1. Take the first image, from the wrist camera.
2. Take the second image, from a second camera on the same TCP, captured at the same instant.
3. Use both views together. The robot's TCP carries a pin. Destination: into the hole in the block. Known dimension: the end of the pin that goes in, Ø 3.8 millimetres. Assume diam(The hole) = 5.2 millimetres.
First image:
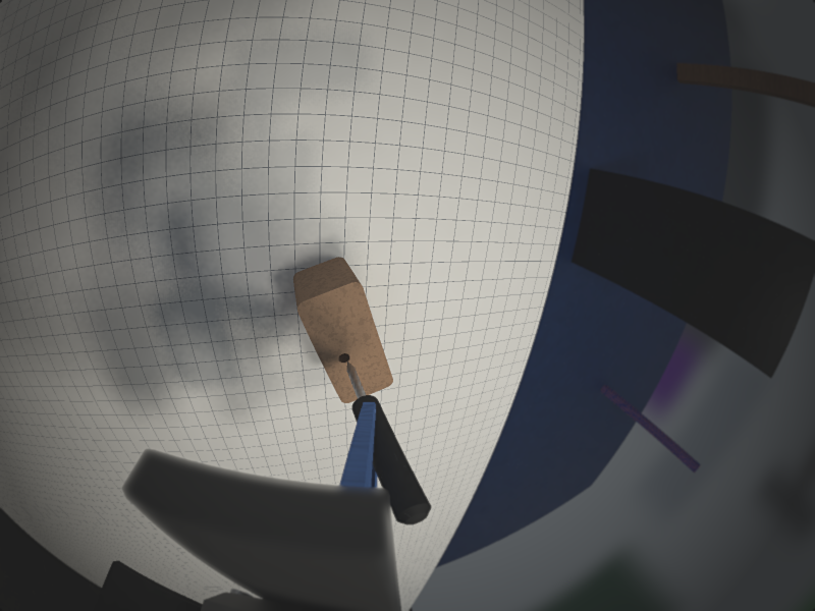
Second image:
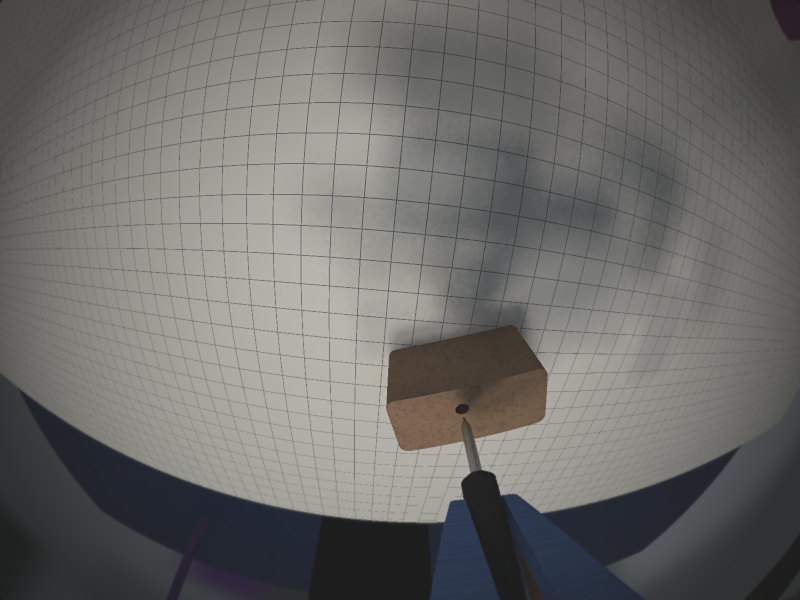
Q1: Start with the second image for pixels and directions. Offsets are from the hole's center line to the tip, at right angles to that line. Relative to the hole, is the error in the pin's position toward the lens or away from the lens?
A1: Away from the lens

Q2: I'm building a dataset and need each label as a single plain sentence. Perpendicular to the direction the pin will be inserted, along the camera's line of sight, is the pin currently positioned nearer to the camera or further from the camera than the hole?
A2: It is positioned further from the camera.

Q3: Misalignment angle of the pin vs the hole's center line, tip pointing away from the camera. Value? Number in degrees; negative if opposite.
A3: 0.0

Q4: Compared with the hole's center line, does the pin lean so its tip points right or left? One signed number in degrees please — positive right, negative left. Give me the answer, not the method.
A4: 0.0

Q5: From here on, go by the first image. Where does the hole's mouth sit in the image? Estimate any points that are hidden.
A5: [344, 358]

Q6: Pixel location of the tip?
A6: [348, 362]

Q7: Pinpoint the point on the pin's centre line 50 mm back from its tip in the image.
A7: [381, 443]

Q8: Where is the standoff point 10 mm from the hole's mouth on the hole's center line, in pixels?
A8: [349, 371]

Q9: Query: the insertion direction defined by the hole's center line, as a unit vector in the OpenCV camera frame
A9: [-0.37, -0.42, 0.83]

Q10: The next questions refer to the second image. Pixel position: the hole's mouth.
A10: [462, 409]

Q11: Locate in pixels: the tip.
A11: [463, 417]

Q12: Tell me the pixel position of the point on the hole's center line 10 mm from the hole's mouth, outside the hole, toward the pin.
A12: [466, 427]

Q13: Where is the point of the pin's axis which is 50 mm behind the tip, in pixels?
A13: [490, 537]

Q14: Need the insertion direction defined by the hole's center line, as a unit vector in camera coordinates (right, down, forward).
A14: [0.00, -0.37, 0.93]

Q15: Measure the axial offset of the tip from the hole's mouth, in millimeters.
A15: 3.4 mm

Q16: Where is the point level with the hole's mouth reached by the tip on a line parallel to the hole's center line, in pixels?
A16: [462, 411]

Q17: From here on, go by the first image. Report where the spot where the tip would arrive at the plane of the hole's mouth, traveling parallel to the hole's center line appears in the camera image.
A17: [346, 358]

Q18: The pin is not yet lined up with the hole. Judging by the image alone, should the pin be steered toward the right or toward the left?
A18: Toward the left
